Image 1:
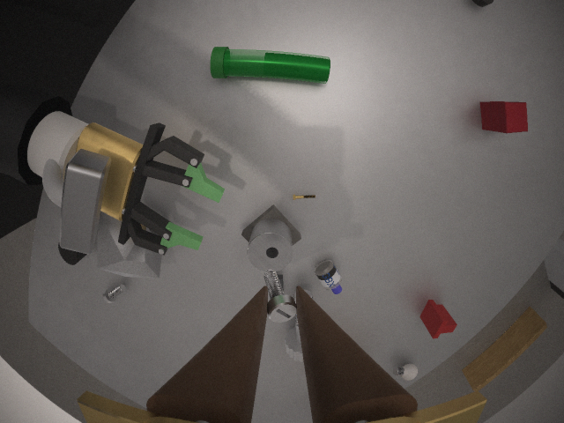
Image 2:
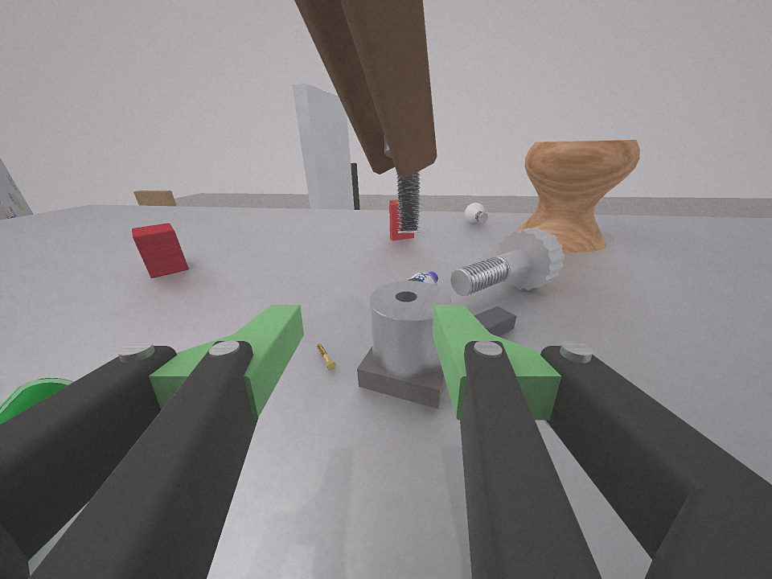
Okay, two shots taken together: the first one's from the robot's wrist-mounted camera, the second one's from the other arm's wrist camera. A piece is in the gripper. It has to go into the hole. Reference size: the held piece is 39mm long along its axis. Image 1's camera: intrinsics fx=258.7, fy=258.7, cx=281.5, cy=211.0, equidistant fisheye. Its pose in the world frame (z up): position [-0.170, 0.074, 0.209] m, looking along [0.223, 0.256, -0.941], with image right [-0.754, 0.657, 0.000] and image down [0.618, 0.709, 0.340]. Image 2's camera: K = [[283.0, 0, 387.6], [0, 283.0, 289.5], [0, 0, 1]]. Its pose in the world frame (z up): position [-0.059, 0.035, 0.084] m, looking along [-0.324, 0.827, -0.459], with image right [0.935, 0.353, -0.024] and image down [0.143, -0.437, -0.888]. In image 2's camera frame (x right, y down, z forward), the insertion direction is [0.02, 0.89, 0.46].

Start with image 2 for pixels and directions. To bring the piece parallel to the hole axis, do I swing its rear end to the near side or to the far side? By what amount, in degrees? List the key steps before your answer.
If it were straight, the piece would be seen about 74° from end-on
It's seen about 91° from end-on
Its rear end leans 91 - 74 = 17° to the far side, so its tip points to the near side
So: Near side, 17 deg
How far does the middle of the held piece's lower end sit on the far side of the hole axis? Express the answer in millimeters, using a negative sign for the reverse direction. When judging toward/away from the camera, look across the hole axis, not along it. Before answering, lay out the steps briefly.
Image 2: tip at (409, 232), hole at (406, 296)
Image 1: tip at (269, 274), hole at (272, 252)
Let g be the gap along the axis, d the offset away from image 2's camera, and s the offset to the right in image 2
s ≈ 1.1 mm
In image 2 it looks 27.2 mm out along the axis: 0.88 g + 0.48 d = 27.2
In image 1 it looks -0.8 mm across the axis (right is positive): 0.89 d - 0.46 s = -0.8
Solving: g = 31.1 mm, d = -0.3 mm
So: -0.3
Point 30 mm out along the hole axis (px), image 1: (270, 272)
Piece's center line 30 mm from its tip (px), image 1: (279, 303)
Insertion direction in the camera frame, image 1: [0.00, -0.34, 0.94]
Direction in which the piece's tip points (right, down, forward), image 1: [-0.26, -0.45, 0.86]
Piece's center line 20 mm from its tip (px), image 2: (408, 183)
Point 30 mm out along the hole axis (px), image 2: (406, 235)
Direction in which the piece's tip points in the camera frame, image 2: [0.03, 0.98, 0.19]
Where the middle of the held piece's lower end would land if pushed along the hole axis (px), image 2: (408, 296)
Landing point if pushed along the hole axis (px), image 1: (271, 253)
